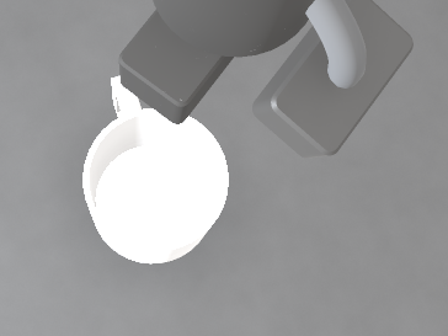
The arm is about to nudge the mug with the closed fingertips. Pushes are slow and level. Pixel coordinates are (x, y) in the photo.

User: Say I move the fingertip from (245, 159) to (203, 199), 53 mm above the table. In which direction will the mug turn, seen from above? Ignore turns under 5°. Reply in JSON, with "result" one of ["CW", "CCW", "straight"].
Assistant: {"result": "CW"}
